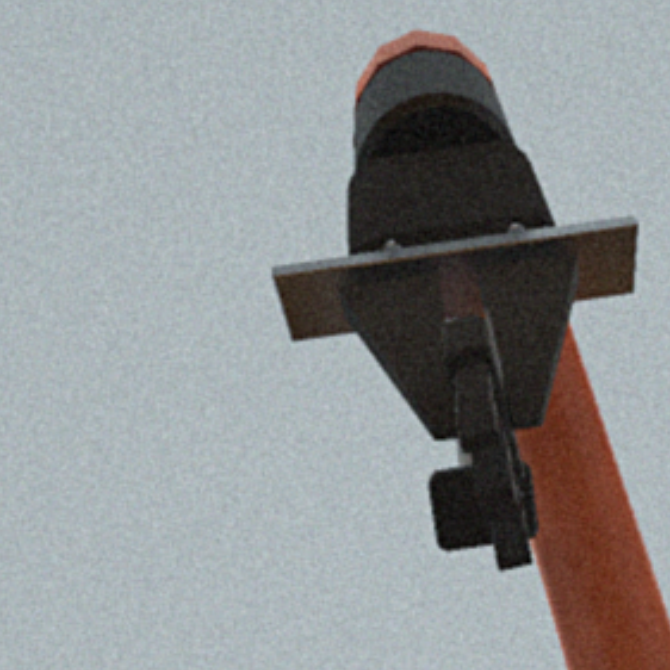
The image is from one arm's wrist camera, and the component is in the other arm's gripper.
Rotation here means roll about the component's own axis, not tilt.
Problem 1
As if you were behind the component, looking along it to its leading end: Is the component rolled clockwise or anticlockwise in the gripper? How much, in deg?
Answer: 8 degrees clockwise
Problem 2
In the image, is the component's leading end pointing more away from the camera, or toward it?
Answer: toward
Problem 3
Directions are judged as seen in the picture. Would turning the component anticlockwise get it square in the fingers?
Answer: no
